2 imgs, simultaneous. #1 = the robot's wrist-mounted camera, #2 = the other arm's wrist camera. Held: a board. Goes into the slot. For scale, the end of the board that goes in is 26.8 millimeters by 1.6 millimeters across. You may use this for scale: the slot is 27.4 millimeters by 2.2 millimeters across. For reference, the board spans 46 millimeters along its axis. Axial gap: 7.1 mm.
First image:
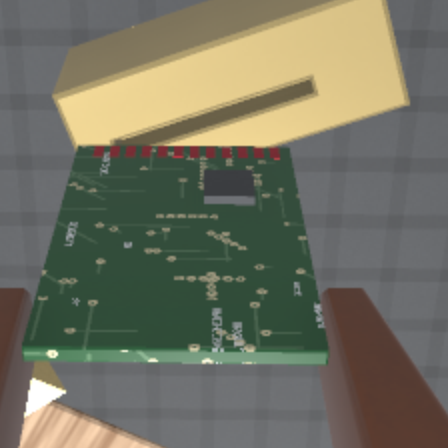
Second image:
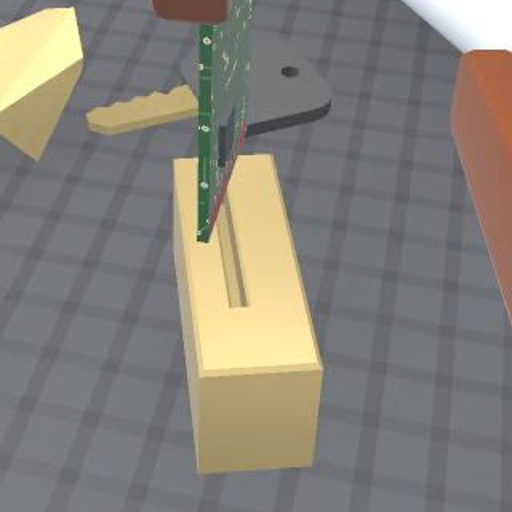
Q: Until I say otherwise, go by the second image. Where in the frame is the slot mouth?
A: (228, 236)
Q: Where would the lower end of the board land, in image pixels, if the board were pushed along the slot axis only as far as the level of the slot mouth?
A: (222, 217)
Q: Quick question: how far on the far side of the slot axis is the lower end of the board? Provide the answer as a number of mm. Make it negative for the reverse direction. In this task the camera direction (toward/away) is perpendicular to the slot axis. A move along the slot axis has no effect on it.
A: 4.0
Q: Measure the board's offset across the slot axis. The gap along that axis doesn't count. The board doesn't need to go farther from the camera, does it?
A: No, it doesn't.
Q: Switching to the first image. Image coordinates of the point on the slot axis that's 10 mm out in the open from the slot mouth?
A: (213, 147)
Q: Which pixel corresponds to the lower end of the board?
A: (183, 151)
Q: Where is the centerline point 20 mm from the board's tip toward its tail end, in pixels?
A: (180, 221)
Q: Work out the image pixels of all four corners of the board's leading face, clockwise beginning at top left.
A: (78, 144), (289, 146), (288, 157), (79, 155)
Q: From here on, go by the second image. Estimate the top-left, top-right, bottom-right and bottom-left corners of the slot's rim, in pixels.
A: (211, 176), (225, 175), (247, 304), (232, 305)
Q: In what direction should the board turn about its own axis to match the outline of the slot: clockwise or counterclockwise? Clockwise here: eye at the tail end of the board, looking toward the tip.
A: Counterclockwise
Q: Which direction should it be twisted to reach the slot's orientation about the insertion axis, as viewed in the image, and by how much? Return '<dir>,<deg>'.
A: counterclockwise,19
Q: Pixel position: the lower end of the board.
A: (223, 182)
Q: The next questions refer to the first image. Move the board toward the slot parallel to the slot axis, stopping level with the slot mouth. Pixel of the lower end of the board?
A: (184, 130)
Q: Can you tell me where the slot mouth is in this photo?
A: (212, 118)
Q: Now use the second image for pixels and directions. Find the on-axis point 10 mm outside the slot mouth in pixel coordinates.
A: (230, 185)
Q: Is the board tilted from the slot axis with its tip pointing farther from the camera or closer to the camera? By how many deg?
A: 0 degrees
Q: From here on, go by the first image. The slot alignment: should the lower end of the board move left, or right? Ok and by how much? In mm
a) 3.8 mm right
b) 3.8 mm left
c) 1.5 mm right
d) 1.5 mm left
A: a
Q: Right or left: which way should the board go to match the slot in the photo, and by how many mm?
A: Right, 3.8 mm
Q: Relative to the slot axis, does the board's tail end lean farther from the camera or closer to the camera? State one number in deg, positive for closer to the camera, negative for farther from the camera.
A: 0
